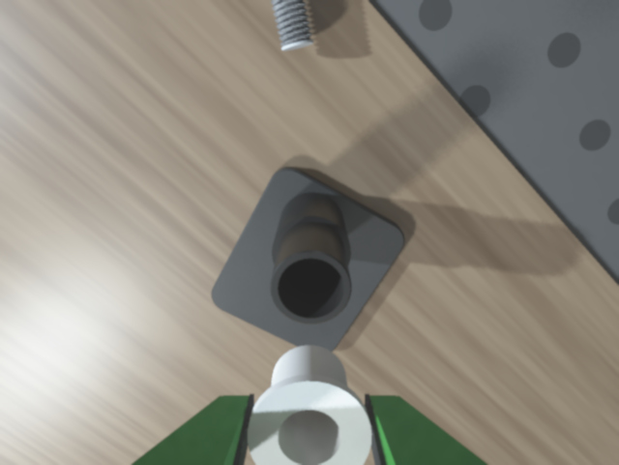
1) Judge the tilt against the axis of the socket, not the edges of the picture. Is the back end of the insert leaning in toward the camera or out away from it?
toward

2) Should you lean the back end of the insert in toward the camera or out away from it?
away

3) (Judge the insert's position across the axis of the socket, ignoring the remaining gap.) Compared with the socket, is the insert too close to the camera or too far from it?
Too far
